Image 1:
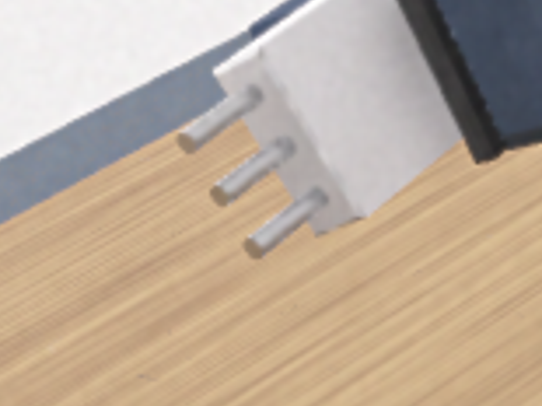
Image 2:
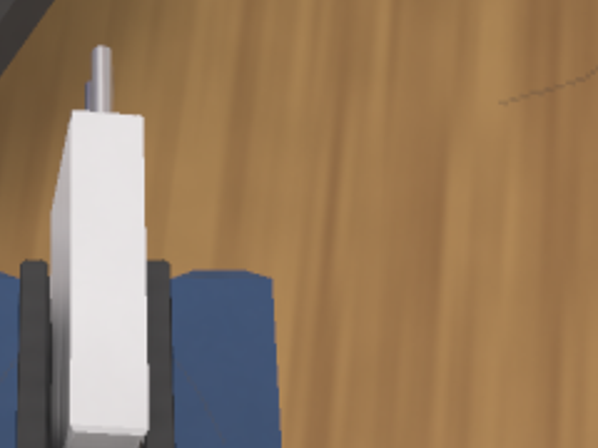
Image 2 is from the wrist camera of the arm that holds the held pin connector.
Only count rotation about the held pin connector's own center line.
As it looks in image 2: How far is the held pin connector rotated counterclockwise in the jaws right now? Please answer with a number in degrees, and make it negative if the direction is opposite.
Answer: -8

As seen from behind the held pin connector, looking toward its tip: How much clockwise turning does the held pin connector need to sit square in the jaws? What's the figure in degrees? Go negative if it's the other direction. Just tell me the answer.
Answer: -8

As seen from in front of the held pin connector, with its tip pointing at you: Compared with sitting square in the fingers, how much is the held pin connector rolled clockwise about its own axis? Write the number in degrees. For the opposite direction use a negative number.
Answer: -8

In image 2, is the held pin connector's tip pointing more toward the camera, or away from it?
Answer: Away
